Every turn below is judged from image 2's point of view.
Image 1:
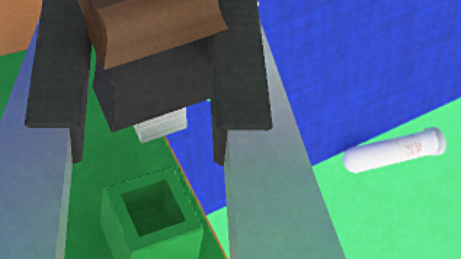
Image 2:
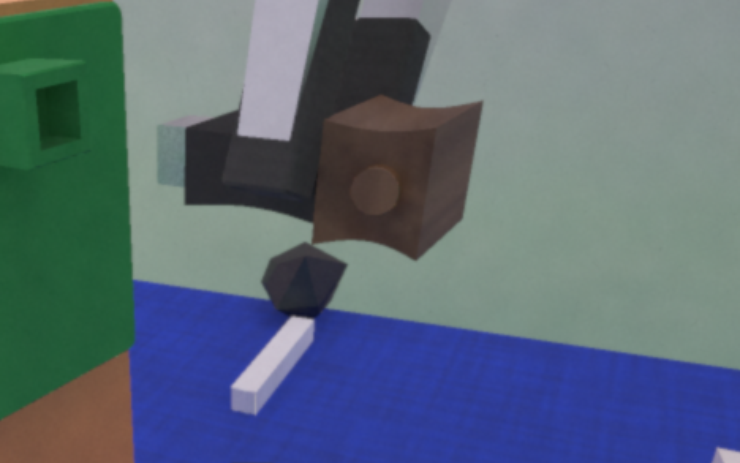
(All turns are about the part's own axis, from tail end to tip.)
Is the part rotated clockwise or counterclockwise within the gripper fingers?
Counterclockwise
